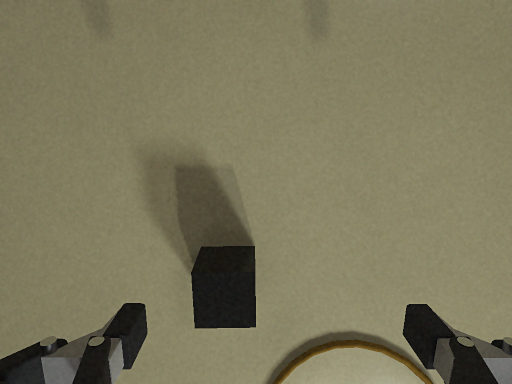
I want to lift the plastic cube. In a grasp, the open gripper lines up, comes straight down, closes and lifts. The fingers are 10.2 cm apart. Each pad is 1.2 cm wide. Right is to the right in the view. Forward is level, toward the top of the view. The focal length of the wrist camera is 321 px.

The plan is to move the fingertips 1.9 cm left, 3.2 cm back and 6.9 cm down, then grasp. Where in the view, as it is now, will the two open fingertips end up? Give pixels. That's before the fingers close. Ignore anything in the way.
(155, 295) and (318, 295)

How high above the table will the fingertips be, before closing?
1.2 cm

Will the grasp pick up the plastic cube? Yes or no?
Yes
